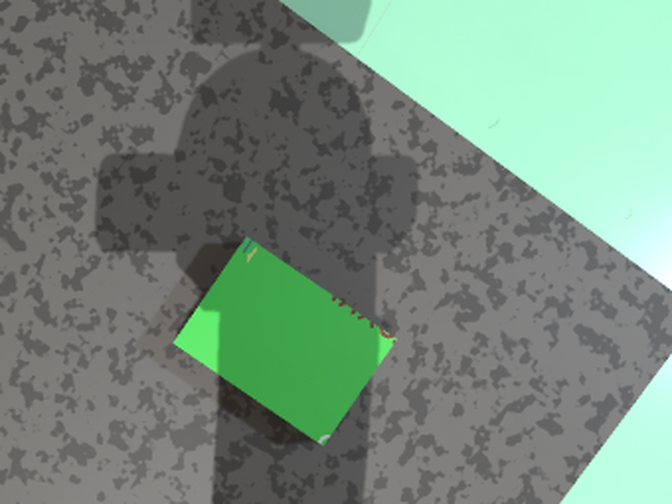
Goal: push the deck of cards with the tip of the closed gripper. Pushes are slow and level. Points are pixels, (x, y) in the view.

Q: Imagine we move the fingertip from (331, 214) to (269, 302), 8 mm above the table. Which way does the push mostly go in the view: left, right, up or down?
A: down

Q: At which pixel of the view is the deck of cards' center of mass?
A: (282, 341)

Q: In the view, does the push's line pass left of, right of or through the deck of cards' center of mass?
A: Left of it

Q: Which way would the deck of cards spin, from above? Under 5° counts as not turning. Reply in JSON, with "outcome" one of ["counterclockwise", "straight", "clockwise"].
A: {"outcome": "counterclockwise"}
